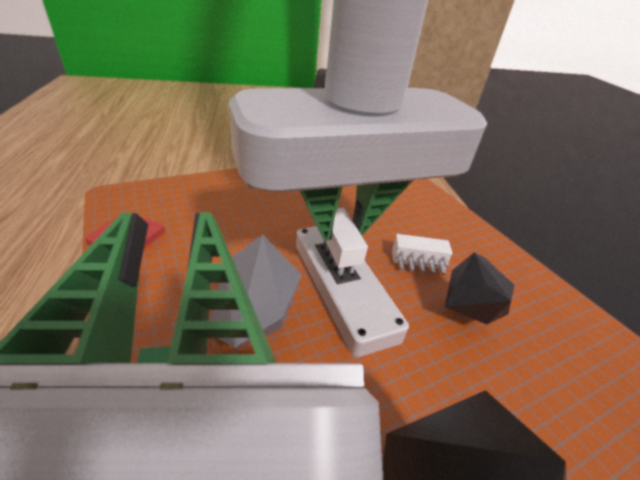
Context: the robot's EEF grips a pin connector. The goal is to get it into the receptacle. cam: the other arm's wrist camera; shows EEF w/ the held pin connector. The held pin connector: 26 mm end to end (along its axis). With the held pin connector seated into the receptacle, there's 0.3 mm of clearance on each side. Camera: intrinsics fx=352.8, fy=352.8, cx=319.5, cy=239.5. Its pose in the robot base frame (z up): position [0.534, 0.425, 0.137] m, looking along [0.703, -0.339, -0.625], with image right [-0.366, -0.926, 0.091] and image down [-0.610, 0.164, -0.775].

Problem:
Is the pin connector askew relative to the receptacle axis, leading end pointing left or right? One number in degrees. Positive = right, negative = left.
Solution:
-2
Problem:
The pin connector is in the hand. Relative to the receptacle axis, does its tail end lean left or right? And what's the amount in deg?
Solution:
2° right
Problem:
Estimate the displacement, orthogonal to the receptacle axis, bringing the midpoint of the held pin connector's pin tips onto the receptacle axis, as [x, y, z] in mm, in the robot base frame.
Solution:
[-0.2, 0.0, 0.0]
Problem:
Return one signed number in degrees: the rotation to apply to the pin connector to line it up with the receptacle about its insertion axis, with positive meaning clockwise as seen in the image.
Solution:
-3
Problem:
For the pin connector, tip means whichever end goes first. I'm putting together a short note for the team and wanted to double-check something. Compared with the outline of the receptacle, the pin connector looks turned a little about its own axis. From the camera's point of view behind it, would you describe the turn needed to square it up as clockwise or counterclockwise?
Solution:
Counterclockwise
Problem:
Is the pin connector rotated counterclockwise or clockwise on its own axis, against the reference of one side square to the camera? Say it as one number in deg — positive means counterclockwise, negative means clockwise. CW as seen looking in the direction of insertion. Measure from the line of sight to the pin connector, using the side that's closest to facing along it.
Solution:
28
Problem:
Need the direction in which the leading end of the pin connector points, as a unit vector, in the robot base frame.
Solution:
[0.05, 0.01, -1.00]
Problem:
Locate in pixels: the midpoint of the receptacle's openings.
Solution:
(336, 260)
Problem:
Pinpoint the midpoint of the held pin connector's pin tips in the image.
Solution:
(337, 256)
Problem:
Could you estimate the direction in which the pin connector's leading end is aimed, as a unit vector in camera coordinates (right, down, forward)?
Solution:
[-0.11, 0.75, 0.66]
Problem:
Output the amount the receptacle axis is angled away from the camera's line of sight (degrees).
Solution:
48
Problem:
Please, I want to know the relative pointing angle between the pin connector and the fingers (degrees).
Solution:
3
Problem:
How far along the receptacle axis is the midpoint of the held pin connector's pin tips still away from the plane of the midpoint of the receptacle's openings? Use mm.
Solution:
3.8 mm
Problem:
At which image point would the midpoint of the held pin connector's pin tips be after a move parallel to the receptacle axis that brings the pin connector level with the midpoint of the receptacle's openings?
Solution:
(336, 260)
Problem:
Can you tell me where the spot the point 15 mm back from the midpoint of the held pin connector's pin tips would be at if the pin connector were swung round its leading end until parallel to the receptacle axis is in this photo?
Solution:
(340, 239)
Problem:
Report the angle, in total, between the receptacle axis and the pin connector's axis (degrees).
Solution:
3
